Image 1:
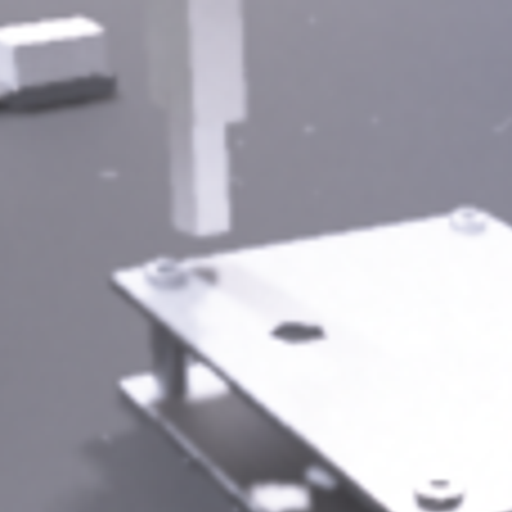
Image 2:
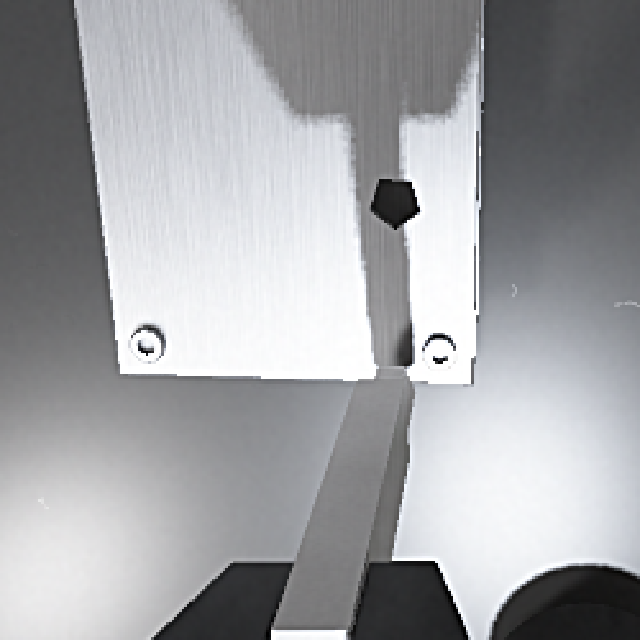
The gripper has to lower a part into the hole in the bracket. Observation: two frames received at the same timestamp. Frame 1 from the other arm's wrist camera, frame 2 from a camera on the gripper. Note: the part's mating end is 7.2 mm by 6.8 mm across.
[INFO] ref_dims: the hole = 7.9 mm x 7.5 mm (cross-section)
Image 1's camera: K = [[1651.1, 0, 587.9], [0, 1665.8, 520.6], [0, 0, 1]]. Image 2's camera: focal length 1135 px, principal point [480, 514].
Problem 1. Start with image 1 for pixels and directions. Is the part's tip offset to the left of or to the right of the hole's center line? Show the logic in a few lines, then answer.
Tip at [203, 226], hole at [297, 333]
Gap along the axis ≈ 4.9 mm
Pushed straight in, it lands at [204, 261]
Its miss has a component of 90.2 px left
Scale that way ≈ 7.9 px/mm
Offset = 90.2 / 7.9 = 11.4 mm
=> Left

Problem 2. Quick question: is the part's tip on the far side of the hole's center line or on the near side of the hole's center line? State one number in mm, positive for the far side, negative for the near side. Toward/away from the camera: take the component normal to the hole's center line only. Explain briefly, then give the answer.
Image 1: tip at [203, 226], hole at [297, 333]
Image 2: tip at [392, 384], hole at [395, 202]
Let g be the gap along the axis, d the offset away from image 1's camera, and s the offset to the right in image 1
s ≈ -11.4 mm
In image 1 it looks 14.0 mm out along the axis: 0.92 g + 0.39 d + 0.01 s = 14.0
In image 2 it looks 25.3 mm out along the axis: 0.21 g + 0.98 d - 0.01 s = 25.3
Solving: g = 4.9 mm, d = 24.7 mm
=> 24.7

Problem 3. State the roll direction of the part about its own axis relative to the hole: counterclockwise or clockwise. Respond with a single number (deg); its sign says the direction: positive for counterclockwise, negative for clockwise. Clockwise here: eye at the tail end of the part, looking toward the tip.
3

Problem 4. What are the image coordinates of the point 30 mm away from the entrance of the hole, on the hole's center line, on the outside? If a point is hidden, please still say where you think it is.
[292, 88]

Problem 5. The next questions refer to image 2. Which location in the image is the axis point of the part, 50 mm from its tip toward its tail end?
[357, 524]

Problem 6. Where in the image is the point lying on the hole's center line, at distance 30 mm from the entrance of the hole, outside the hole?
[374, 249]

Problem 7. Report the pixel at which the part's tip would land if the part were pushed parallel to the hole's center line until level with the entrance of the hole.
[395, 373]

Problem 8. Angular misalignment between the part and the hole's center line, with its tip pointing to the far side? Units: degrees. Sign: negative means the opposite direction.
1

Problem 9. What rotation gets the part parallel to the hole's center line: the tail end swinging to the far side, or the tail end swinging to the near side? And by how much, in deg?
Far side, 1°

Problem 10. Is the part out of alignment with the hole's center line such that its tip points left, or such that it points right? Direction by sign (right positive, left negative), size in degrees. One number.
0
